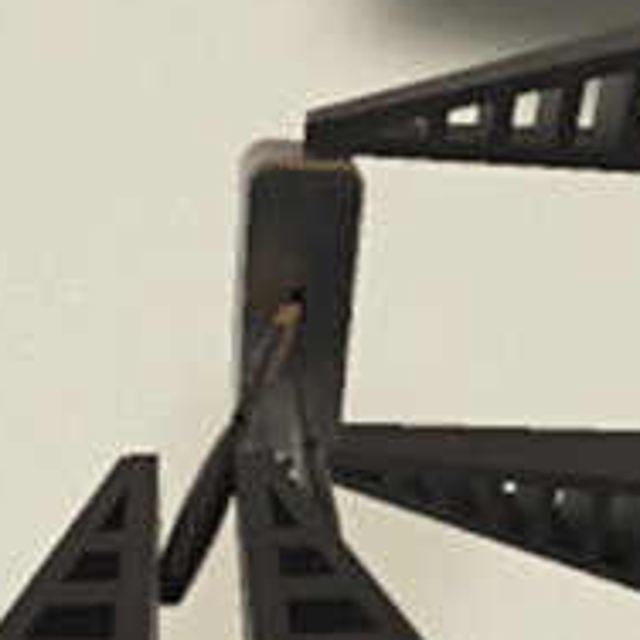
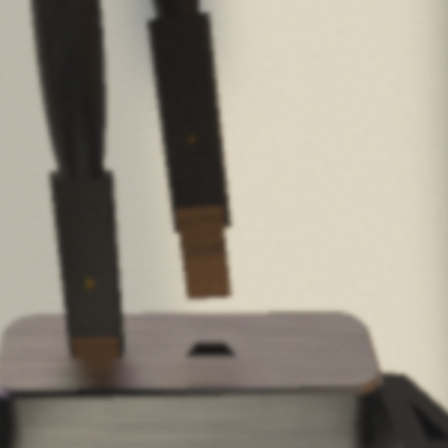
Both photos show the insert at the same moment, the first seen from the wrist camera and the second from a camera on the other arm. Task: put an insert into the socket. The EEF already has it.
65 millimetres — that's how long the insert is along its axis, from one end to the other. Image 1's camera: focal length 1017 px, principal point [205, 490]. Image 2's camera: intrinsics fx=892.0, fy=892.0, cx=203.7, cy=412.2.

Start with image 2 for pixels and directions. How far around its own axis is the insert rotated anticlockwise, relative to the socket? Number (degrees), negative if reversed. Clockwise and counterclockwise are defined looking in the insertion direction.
-7
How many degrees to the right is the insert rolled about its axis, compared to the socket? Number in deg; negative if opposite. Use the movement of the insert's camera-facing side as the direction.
-7
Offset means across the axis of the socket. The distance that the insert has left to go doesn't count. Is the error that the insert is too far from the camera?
Yes
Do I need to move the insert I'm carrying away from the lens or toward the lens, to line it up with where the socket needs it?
I need to move it toward the lens.
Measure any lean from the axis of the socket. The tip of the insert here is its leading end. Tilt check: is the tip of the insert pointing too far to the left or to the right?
right
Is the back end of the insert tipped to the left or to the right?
left
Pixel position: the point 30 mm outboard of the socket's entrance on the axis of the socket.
[212, 134]
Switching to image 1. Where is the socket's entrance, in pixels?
[299, 303]
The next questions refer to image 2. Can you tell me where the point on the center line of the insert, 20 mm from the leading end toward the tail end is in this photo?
[192, 141]
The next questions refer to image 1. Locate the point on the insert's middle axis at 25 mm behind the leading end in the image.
[252, 400]
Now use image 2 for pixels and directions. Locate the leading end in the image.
[210, 296]
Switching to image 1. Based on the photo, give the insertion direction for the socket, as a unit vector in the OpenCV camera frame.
[-0.01, -0.52, 0.85]
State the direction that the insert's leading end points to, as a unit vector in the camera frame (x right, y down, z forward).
[0.26, -0.59, 0.77]
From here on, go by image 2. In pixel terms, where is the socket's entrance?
[210, 349]
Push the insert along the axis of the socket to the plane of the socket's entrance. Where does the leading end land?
[210, 339]
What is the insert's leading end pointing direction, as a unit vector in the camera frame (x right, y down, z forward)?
[0.12, 0.91, 0.40]
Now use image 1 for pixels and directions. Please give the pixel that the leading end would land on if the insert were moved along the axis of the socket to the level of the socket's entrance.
[284, 302]
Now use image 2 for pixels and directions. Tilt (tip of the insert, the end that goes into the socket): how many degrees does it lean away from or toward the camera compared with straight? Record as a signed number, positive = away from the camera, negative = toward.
-15°
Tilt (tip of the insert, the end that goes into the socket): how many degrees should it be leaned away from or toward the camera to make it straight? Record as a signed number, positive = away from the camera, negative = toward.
15°
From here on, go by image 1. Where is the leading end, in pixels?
[287, 318]
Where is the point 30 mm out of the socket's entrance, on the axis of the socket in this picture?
[318, 380]
